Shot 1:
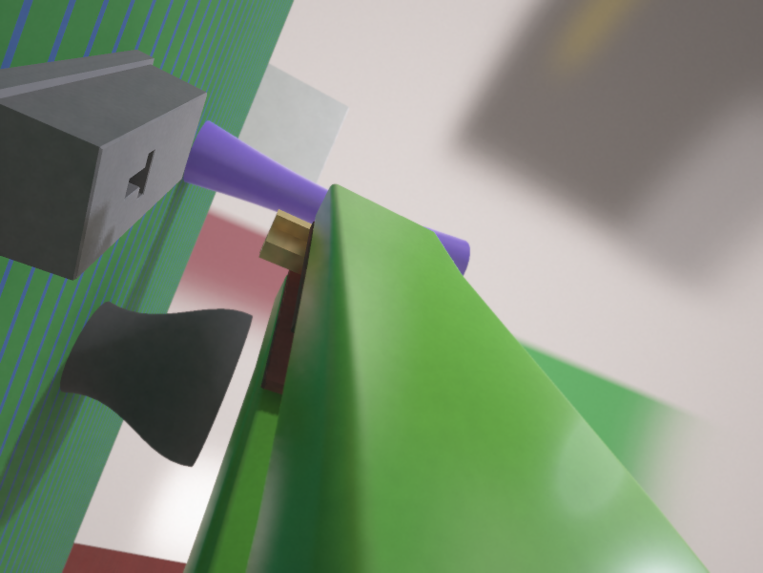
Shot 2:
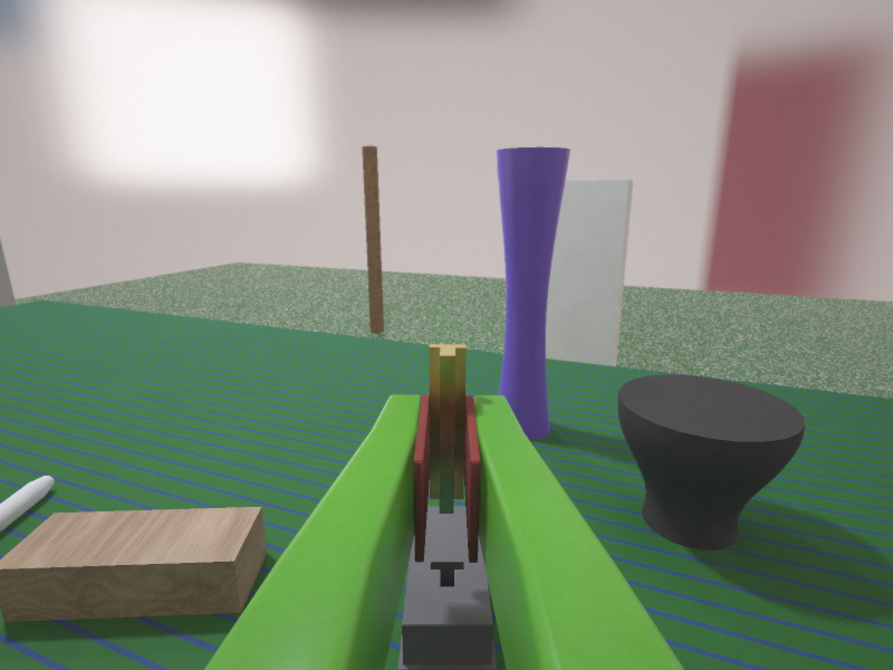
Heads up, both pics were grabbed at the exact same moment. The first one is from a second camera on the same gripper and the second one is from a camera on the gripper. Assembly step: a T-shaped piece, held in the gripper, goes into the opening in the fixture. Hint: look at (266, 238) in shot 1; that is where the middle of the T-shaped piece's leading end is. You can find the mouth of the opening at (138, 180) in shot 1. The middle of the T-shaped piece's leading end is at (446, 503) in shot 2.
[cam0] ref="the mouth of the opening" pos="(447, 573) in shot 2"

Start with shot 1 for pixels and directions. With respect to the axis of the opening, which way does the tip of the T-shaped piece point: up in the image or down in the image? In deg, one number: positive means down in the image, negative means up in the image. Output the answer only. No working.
0
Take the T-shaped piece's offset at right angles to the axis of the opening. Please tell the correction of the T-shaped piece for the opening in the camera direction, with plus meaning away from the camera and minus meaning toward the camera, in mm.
+1 mm
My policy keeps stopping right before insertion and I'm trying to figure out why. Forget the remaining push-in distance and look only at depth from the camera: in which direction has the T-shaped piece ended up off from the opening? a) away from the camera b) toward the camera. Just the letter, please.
b
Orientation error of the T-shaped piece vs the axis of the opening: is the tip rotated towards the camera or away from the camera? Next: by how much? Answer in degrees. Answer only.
0°
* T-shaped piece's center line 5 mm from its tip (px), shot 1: (291, 249)
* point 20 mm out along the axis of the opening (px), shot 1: (249, 227)
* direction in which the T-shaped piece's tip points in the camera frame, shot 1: [-0.88, -0.38, -0.30]
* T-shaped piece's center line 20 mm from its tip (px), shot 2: (447, 434)
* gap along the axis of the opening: 24 mm
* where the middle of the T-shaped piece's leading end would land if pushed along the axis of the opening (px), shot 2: (447, 577)
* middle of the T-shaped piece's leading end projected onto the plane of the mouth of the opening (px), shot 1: (135, 183)
